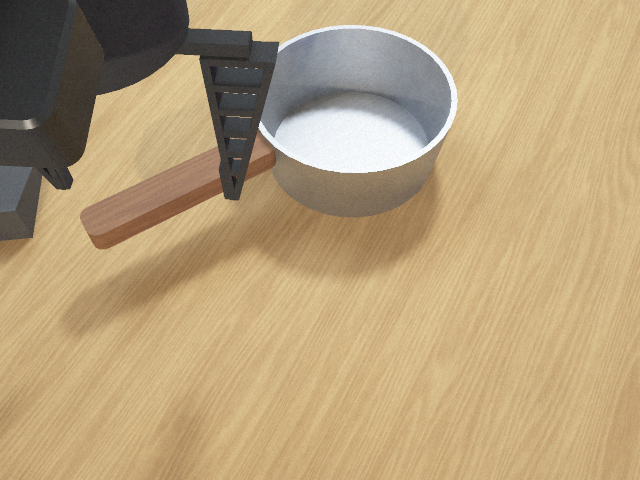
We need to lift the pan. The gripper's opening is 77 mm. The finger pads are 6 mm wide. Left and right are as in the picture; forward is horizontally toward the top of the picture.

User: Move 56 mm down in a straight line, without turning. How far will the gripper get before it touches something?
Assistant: About 42 mm
